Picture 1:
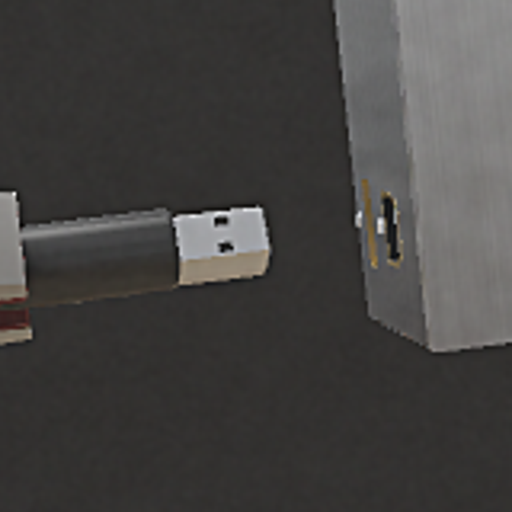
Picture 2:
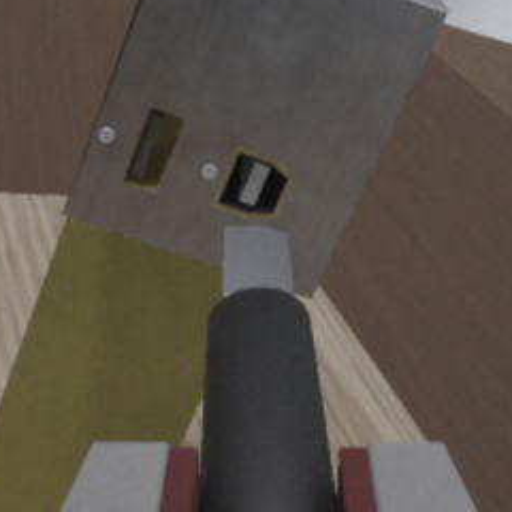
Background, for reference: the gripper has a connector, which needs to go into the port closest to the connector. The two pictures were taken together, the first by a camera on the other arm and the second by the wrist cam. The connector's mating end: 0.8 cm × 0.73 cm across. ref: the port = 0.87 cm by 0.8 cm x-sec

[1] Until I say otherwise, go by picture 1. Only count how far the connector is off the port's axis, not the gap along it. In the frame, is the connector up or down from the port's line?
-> It's up from the line in the frame.

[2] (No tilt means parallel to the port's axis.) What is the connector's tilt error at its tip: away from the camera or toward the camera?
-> The tip is off by 3° away from the camera.

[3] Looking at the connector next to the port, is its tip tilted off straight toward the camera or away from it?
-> Its tip is tilted off away from the camera.

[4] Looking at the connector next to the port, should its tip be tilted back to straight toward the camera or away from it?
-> Its tip should be tilted back toward the camera.
